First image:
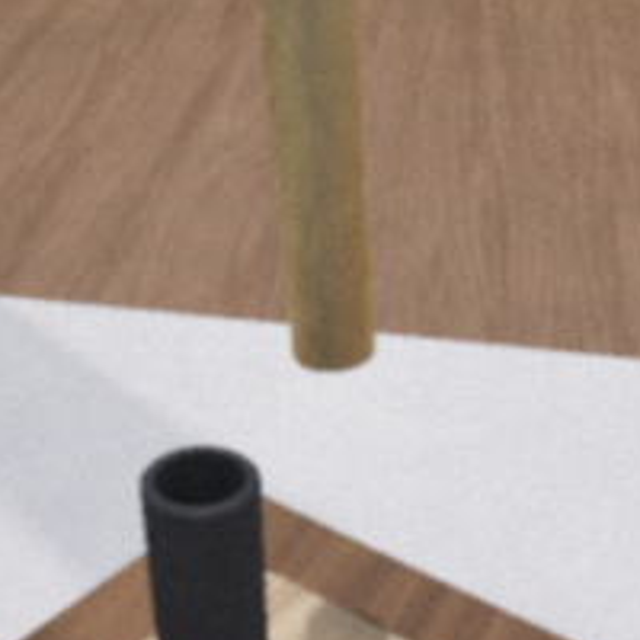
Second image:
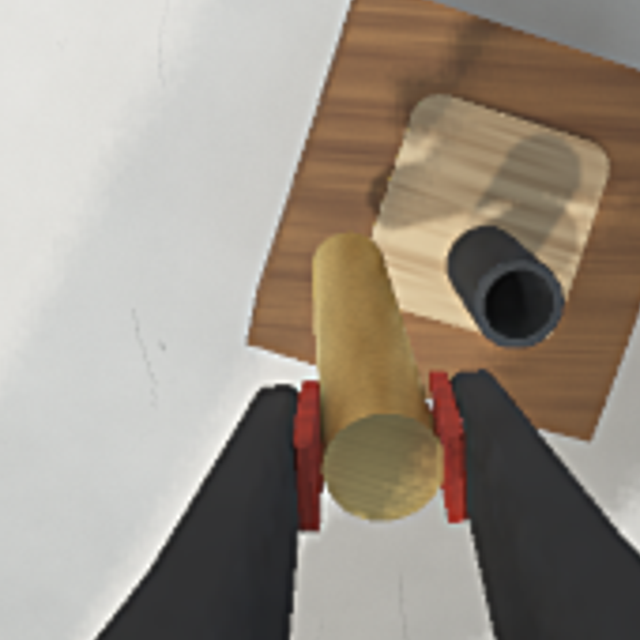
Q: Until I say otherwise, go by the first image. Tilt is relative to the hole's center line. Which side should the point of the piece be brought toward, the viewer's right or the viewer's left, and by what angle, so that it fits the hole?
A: The viewer's left, 4°

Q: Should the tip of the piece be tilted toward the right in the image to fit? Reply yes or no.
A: no

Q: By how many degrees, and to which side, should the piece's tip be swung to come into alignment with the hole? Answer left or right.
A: 4 degrees, left

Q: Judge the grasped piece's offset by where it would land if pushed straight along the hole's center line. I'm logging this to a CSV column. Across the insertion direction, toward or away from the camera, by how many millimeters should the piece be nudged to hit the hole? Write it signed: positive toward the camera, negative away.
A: 27.4

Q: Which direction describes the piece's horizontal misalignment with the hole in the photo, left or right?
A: Right

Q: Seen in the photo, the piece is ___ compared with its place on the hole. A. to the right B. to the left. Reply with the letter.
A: A
